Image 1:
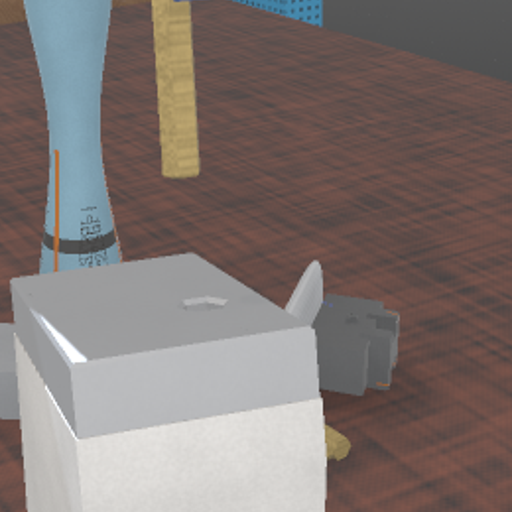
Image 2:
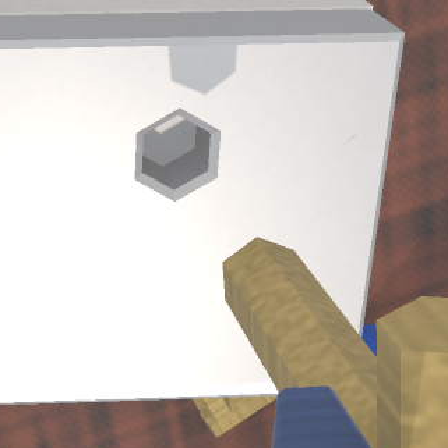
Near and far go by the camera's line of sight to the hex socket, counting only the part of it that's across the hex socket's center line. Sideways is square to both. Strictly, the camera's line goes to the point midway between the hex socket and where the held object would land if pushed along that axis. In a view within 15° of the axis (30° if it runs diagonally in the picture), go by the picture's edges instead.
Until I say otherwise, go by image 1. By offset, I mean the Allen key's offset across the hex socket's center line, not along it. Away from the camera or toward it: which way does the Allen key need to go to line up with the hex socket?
away
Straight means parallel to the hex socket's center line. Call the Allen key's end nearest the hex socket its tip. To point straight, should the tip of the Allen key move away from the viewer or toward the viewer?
toward
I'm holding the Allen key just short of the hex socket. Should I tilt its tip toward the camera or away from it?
Toward the camera.
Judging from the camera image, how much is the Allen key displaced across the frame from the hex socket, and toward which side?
2 mm toward the left
